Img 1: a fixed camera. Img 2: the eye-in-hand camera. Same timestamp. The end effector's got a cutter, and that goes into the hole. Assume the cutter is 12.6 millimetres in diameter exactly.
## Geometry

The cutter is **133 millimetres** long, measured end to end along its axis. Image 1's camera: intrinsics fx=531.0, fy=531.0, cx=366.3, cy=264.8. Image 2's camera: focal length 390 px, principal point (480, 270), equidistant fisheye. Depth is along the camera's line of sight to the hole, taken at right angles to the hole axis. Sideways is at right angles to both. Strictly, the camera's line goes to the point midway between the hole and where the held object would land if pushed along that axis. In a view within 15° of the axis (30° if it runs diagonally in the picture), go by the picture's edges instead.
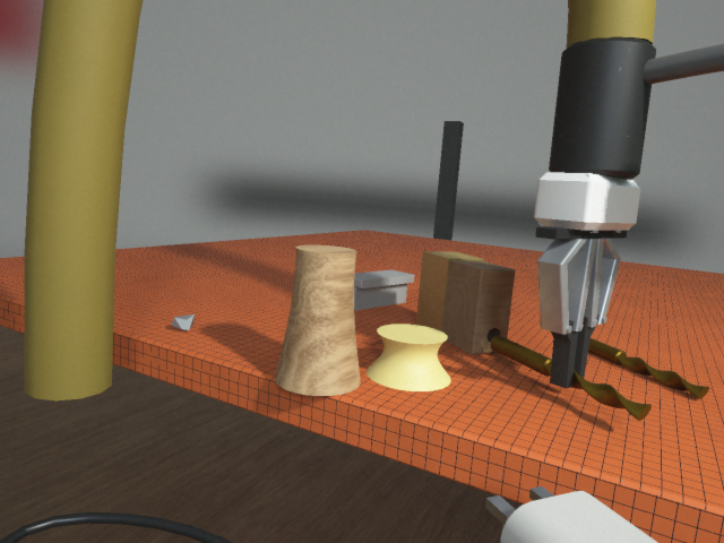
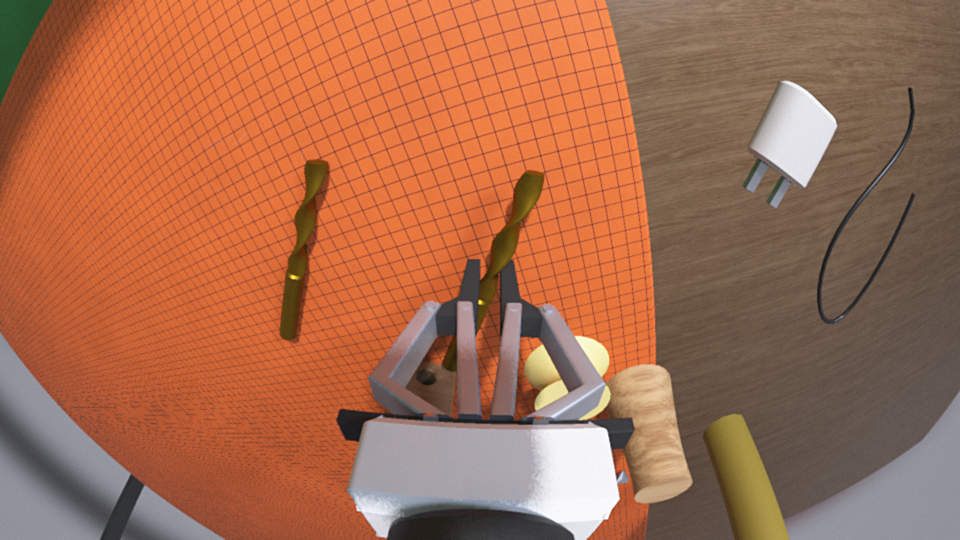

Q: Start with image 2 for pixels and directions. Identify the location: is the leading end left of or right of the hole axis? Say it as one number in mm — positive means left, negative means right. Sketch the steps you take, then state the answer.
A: Leading end at (451, 365), hole at (426, 376)
Gap along the axis ≈ 17.5 mm
Pushed straight in, it lands at (444, 381)
Its miss has a component of 18.8 px right
Scale that way ≈ 1.51 px/mm
Offset = 18.8 / 1.51 = 12.5 mm
Final answer: -12.5
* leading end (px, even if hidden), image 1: (495, 342)
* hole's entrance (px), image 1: (494, 336)
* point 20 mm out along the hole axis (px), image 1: (510, 343)
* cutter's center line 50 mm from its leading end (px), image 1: (540, 363)
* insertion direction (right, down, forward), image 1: [-0.42, -0.17, 0.89]
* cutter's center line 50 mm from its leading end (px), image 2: (476, 308)
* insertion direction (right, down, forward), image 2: [-0.32, 0.78, 0.53]
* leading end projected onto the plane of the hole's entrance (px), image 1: (482, 336)

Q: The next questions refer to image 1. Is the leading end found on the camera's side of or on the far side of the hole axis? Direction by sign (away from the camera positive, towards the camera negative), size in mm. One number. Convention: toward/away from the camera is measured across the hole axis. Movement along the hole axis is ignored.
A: -11.8

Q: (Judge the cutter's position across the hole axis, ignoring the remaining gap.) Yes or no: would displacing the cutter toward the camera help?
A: No
